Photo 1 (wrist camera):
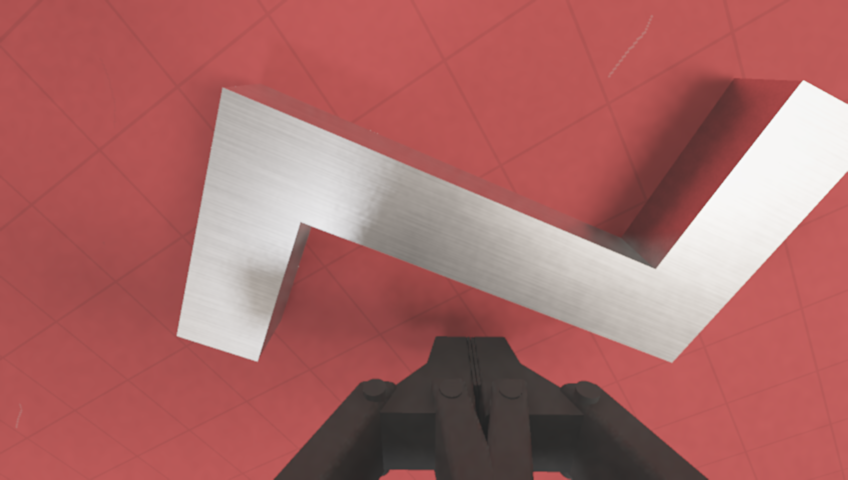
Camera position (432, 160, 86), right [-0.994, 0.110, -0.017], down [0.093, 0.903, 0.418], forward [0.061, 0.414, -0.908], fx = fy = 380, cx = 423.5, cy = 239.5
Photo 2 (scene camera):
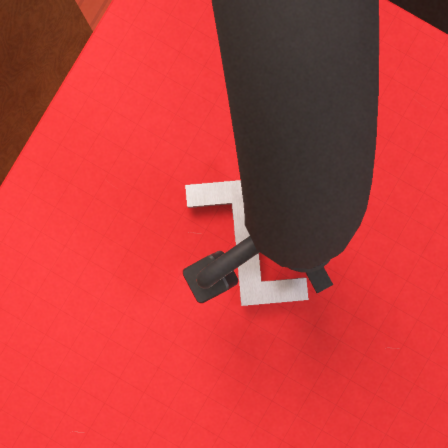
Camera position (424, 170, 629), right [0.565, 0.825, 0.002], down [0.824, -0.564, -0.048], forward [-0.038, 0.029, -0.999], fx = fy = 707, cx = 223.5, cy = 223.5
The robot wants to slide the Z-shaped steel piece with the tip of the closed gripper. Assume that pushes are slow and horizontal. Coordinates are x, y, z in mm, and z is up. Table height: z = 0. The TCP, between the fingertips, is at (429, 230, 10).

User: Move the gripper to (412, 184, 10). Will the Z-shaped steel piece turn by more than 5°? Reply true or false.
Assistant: true
